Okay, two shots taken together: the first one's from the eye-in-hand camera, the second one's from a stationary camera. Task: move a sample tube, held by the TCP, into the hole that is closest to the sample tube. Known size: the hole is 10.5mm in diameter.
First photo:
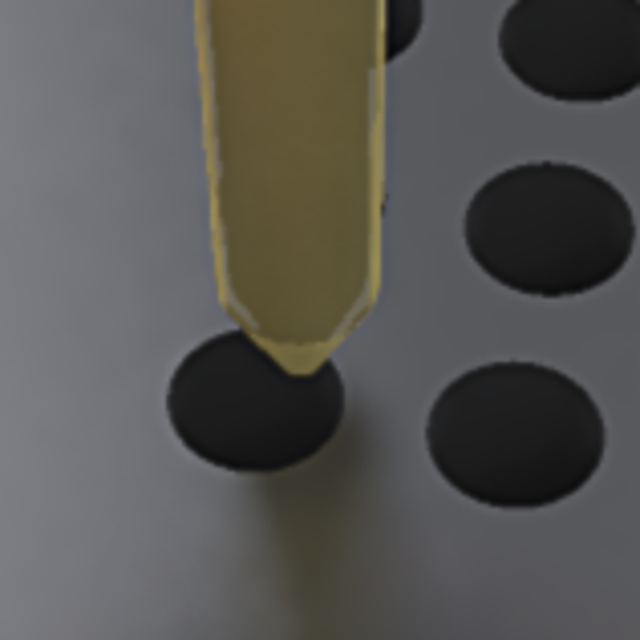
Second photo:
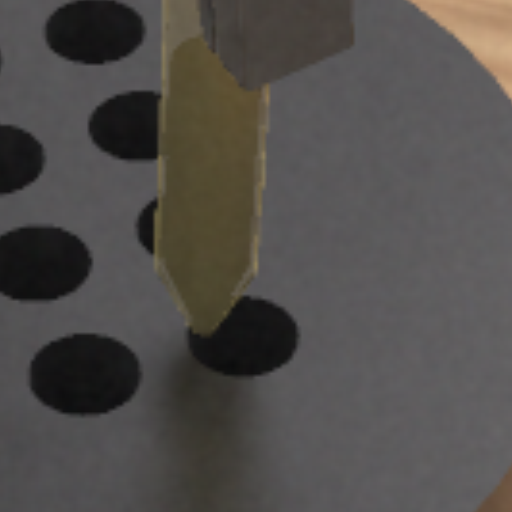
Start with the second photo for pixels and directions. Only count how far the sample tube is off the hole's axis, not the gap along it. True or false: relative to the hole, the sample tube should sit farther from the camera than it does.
False
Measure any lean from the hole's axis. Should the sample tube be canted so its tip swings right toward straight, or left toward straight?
Right
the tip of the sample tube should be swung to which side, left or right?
right
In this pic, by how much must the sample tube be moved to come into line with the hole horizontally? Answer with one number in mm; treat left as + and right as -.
-4 mm
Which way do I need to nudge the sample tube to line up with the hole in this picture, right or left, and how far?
Right, 4 mm
